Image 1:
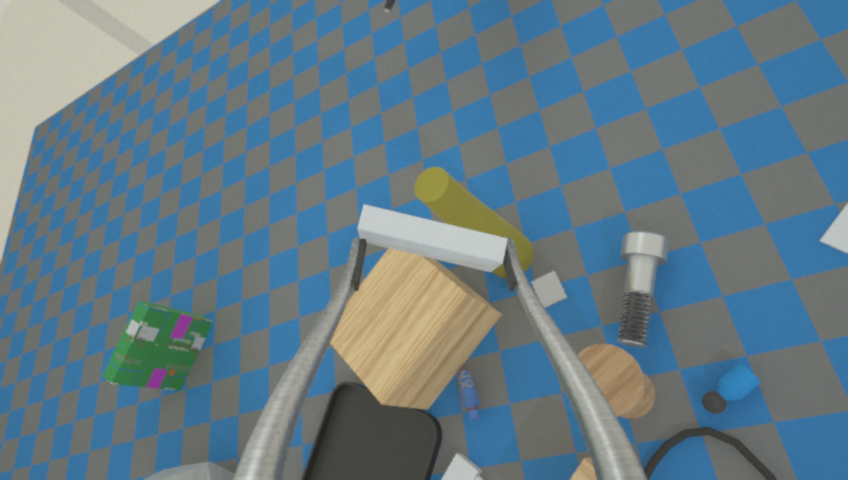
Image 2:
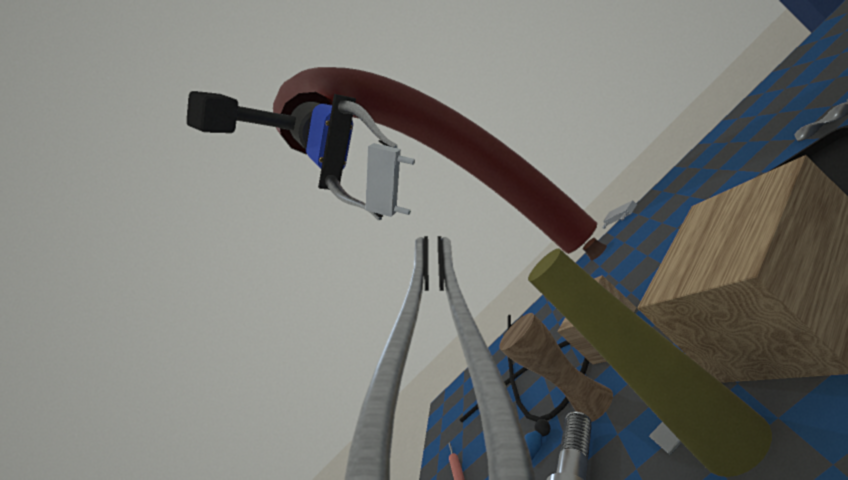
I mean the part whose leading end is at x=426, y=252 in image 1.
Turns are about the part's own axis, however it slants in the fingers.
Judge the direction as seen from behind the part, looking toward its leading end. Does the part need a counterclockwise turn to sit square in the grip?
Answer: yes
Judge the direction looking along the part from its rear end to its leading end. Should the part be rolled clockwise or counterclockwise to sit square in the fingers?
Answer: counterclockwise
